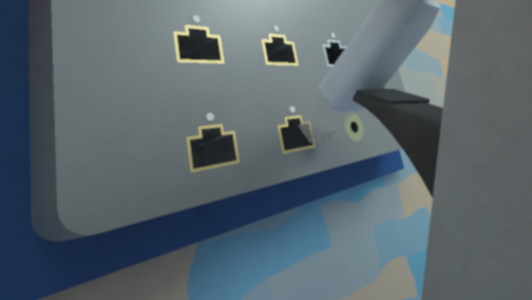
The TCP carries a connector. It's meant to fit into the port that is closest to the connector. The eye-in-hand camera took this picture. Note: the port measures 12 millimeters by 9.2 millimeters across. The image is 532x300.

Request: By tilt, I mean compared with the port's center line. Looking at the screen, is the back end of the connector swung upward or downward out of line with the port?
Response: upward
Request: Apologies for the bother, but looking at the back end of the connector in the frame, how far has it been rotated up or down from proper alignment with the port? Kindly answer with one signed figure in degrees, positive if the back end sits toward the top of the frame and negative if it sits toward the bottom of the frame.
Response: +28.8°
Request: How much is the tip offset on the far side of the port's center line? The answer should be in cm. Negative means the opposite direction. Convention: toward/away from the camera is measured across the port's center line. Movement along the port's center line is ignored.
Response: 0.48
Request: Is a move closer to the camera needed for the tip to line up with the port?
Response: yes
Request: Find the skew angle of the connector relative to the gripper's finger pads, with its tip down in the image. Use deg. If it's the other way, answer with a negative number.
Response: 55.7
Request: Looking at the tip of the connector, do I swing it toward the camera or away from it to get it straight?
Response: Away
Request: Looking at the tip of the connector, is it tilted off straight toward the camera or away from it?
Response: Toward
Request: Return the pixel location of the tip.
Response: (317, 132)
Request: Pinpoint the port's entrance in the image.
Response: (297, 136)
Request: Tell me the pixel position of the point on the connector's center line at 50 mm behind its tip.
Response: (412, 5)
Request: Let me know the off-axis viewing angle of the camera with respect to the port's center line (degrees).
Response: 42.6 degrees
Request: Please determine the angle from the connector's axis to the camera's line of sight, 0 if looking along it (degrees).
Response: 56.1 degrees
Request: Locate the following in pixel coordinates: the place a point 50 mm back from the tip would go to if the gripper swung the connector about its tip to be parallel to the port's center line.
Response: (460, 85)
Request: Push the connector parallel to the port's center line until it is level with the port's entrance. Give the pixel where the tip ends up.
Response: (308, 135)
